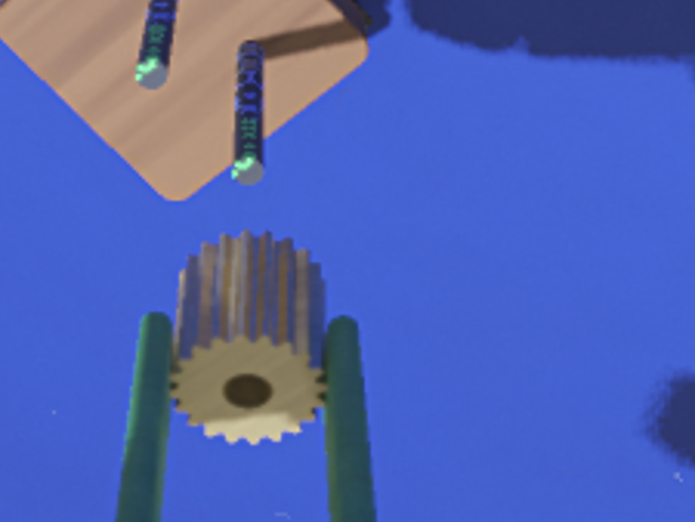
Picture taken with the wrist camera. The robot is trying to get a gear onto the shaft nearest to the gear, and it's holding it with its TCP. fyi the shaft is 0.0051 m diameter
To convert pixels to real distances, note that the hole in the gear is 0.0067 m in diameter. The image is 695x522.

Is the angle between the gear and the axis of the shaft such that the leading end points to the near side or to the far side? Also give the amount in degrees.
Near side, 8°

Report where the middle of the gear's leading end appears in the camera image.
[252, 285]

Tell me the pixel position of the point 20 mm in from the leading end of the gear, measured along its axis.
[247, 385]

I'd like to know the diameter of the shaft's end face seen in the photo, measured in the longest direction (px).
31 px

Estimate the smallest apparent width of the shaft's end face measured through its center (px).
27 px

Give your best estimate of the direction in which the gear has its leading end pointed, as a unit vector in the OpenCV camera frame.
[0.05, -0.51, 0.86]

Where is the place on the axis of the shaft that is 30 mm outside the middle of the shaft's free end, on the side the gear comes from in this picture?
[246, 272]

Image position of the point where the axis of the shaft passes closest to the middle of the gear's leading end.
[245, 282]

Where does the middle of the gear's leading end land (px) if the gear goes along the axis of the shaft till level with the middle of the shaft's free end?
[253, 174]

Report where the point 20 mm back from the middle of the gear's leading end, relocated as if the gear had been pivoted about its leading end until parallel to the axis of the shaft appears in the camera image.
[251, 369]
